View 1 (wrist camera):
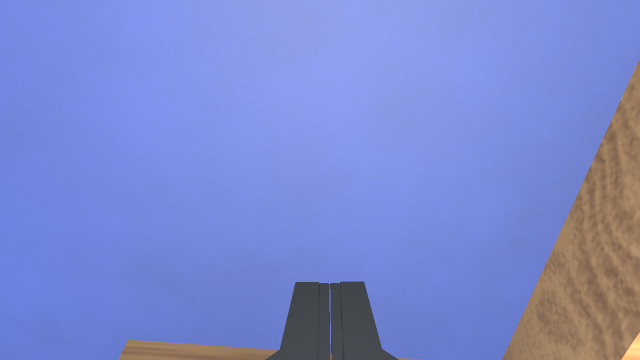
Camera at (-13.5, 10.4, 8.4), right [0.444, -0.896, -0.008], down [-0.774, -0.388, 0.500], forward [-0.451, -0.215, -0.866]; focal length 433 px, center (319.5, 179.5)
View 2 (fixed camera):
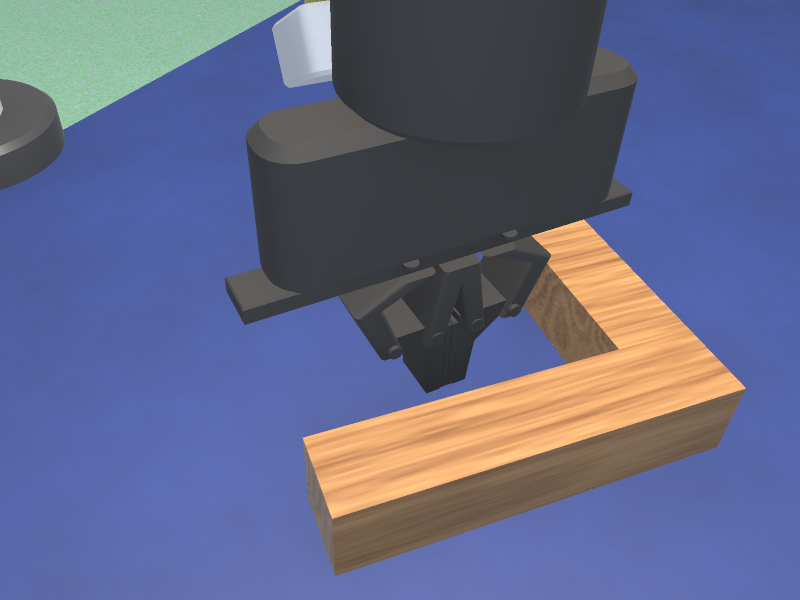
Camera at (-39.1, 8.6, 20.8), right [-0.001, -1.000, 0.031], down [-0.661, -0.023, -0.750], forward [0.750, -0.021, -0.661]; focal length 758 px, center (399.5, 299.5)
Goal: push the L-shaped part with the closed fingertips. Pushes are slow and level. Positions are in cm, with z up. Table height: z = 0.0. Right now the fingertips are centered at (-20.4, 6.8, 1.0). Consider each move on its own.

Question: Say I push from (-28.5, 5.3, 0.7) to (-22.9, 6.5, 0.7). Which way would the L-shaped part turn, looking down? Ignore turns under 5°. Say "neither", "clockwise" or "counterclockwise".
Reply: clockwise

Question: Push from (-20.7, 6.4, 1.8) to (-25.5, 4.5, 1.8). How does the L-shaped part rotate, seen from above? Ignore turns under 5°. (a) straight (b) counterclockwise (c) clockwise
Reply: b

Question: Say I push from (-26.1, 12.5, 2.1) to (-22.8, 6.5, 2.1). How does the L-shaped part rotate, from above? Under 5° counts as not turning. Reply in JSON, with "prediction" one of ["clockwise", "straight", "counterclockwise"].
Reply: {"prediction": "straight"}

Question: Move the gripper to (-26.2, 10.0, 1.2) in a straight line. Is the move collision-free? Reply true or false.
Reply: false

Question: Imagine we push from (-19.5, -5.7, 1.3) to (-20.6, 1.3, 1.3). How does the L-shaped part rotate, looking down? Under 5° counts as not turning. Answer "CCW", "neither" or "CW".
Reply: neither
